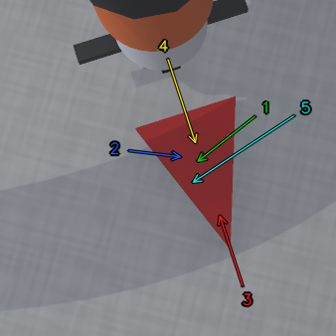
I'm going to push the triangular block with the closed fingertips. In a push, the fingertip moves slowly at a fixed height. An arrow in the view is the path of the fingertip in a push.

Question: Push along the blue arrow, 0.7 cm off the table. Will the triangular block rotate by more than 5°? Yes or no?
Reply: Yes
